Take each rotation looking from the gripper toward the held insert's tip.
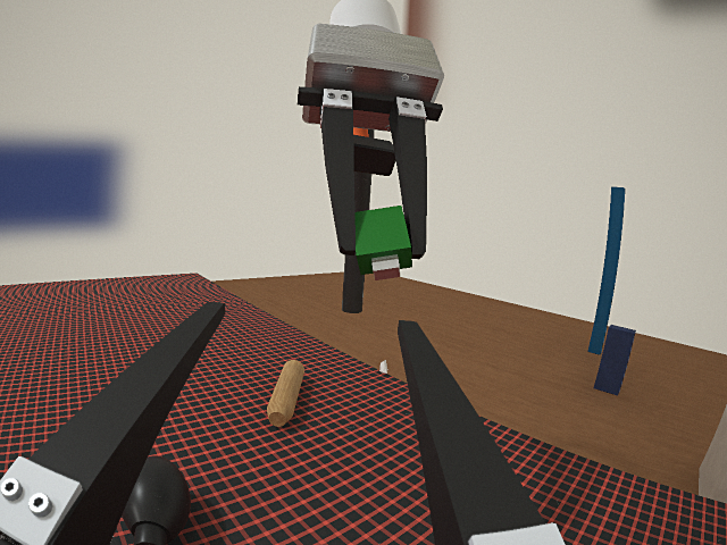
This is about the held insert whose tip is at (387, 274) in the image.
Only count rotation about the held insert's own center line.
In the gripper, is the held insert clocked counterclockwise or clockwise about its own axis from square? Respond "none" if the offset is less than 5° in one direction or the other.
Clockwise
